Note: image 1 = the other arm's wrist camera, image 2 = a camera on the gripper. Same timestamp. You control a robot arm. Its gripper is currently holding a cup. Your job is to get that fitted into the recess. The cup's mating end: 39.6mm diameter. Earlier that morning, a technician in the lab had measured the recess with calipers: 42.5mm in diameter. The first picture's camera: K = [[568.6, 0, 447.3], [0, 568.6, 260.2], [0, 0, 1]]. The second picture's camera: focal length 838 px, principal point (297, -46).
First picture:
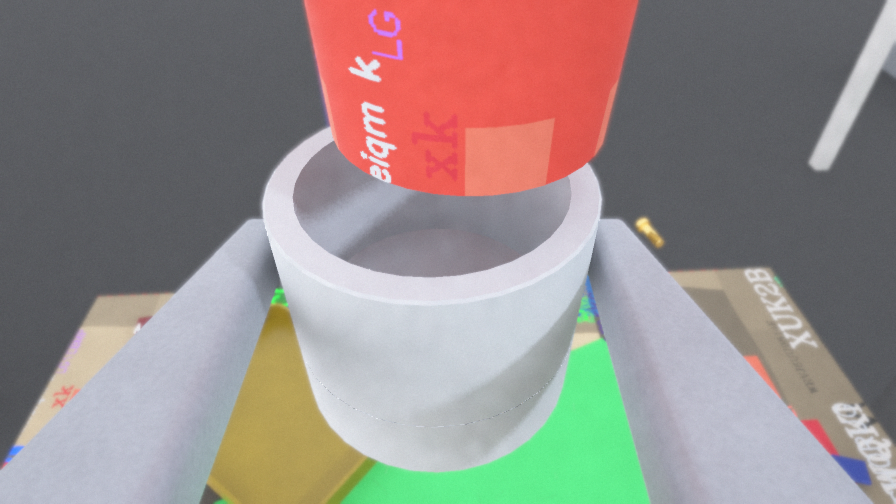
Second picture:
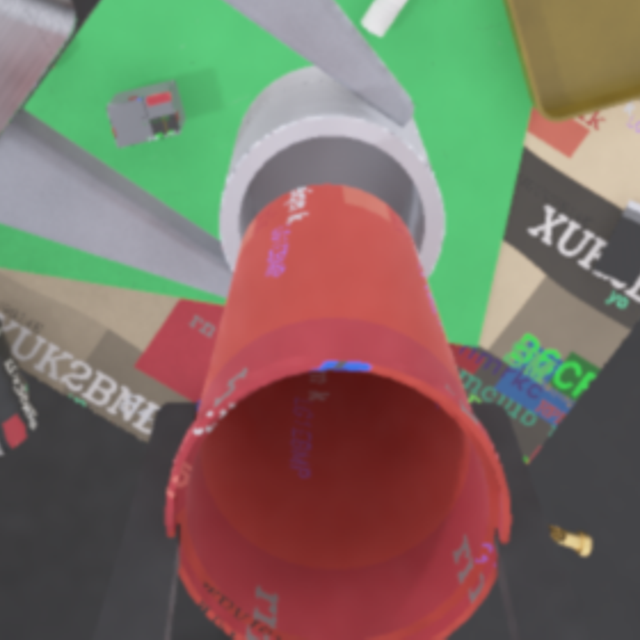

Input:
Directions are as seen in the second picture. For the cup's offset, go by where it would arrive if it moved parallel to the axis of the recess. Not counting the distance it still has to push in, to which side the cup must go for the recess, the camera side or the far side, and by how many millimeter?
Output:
To the camera side, 5.8 mm.
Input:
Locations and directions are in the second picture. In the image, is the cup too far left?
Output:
Yes
